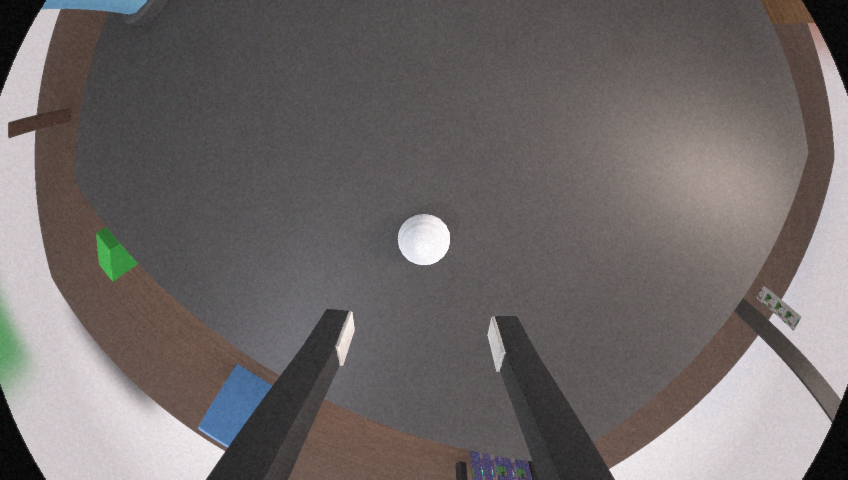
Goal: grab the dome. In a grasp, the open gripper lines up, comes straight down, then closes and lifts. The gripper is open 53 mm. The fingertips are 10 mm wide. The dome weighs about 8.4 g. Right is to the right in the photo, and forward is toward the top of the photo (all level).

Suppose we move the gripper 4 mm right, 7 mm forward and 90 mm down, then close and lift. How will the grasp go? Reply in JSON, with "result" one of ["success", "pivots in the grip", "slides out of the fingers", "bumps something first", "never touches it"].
{"result": "slides out of the fingers"}

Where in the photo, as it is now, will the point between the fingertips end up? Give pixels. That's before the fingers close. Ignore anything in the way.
[431, 227]

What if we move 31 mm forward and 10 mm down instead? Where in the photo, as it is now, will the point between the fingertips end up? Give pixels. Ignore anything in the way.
[421, 240]

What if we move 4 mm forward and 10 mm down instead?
[421, 300]

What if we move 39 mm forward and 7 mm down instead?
[421, 221]
